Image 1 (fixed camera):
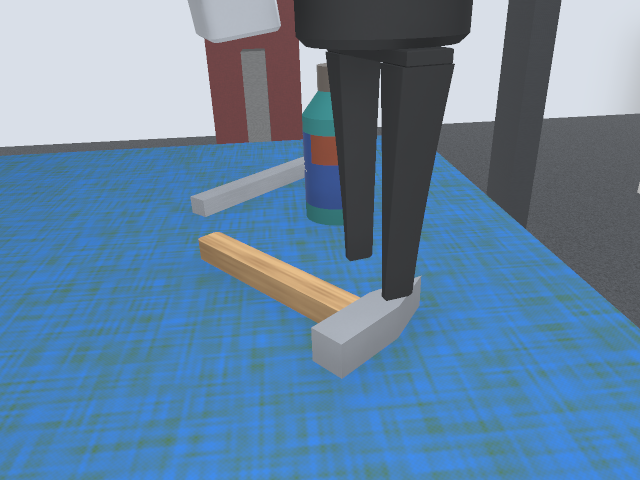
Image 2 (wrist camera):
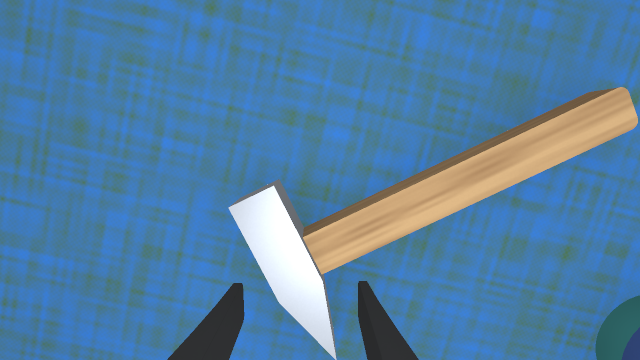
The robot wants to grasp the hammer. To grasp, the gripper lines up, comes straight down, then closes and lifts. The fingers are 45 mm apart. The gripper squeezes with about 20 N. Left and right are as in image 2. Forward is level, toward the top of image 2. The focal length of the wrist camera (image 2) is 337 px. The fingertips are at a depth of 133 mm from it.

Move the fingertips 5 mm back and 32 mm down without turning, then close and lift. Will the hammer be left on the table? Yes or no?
No

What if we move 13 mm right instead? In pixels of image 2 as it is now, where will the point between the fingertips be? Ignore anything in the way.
[333, 299]
